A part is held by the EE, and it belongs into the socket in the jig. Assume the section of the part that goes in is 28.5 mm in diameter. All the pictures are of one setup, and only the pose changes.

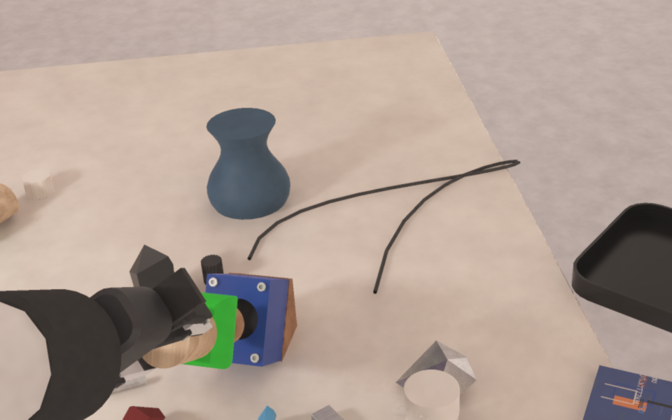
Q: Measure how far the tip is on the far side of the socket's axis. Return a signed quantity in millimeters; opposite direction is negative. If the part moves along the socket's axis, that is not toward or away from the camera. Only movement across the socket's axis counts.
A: +3.6

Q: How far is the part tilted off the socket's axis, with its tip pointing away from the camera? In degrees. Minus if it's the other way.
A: -2
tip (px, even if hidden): (225, 323)
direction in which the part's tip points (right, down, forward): [0.24, 0.03, 0.97]
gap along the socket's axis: 18.0 mm

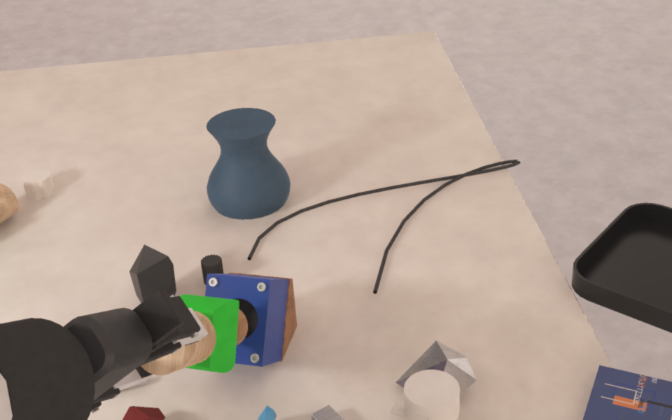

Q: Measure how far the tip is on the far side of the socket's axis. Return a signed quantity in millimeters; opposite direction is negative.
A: +2.6

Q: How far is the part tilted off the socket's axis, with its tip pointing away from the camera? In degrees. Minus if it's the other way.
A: -5
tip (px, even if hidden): (229, 325)
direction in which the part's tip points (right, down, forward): [0.29, 0.00, 0.96]
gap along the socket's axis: 12.5 mm

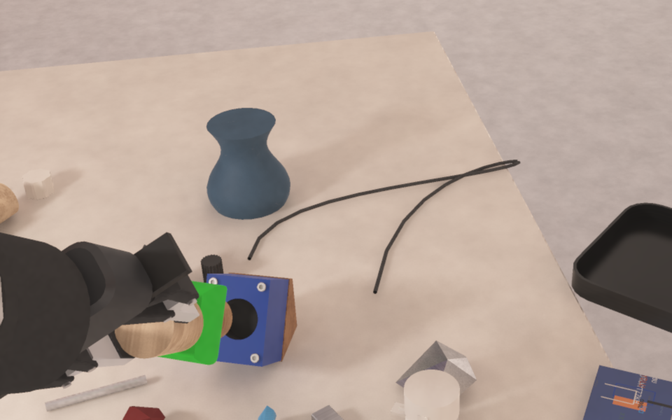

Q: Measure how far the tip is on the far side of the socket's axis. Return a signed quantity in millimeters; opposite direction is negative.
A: -6.4

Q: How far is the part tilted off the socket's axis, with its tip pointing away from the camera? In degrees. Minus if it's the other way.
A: 0
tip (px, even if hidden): (211, 317)
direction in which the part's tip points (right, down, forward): [0.21, 0.07, 0.97]
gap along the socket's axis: 69.9 mm

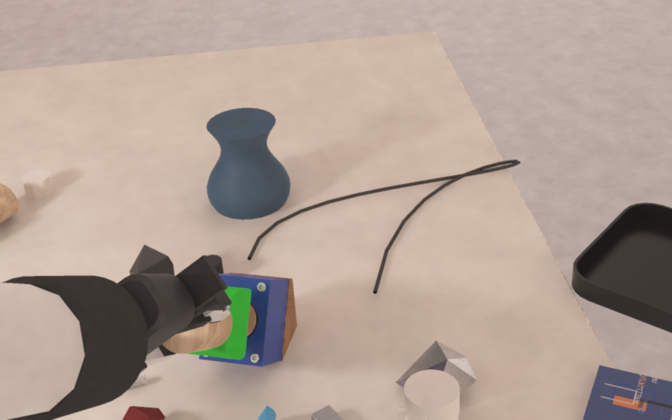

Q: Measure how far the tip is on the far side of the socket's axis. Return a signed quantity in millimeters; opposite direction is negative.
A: 0.0

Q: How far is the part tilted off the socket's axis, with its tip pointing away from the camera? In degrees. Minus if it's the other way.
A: 0
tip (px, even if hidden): (237, 318)
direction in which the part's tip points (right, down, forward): [0.22, 0.08, 0.97]
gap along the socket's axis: 0.9 mm

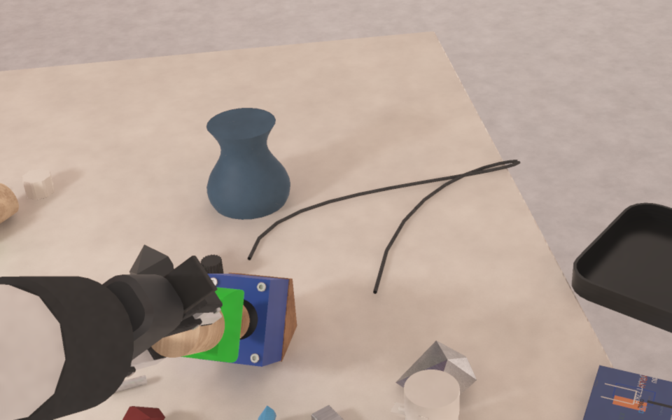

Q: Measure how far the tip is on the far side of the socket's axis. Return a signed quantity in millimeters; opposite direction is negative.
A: 0.0

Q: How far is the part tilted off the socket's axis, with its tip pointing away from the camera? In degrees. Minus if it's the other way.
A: 0
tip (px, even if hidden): (230, 320)
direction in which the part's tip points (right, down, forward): [0.21, 0.07, 0.97]
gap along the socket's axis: 16.8 mm

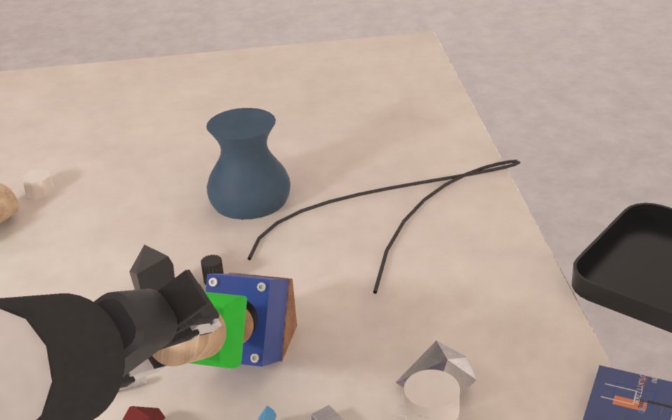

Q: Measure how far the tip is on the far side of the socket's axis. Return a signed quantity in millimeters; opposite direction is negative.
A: -1.1

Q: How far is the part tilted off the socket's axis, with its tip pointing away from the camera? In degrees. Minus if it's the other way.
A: -2
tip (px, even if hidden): (234, 324)
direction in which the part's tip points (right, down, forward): [0.25, 0.05, 0.97]
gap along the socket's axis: 12.3 mm

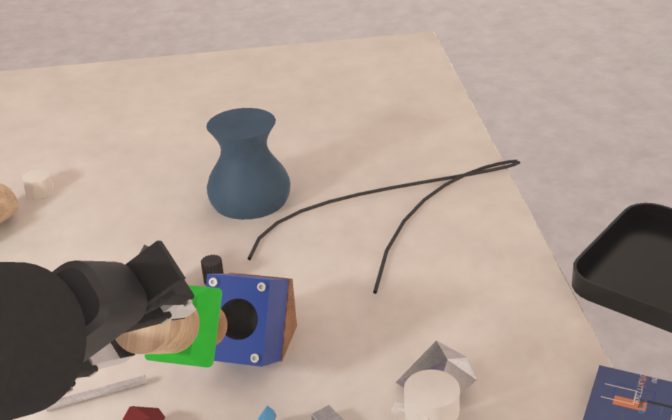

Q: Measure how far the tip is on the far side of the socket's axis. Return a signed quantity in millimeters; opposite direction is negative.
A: -2.2

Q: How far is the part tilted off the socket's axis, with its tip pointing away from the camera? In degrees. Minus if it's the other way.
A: +1
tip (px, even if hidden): (206, 325)
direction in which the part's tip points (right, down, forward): [0.20, 0.14, 0.97]
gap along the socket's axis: 69.5 mm

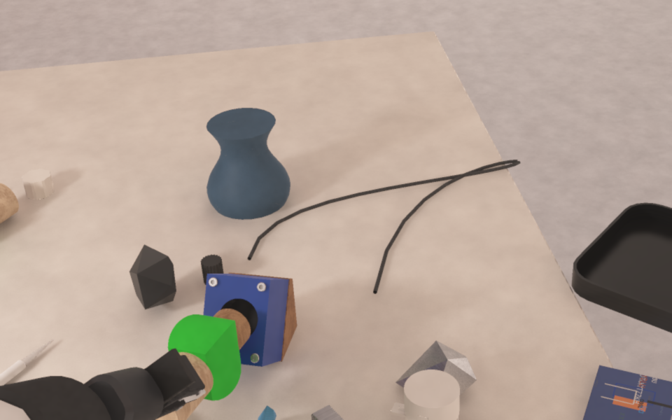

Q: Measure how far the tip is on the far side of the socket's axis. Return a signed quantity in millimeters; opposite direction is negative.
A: +1.8

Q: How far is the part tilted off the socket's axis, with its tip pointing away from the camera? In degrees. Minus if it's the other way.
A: -17
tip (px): (232, 325)
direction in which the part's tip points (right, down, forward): [0.37, -0.43, 0.82]
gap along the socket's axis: 7.2 mm
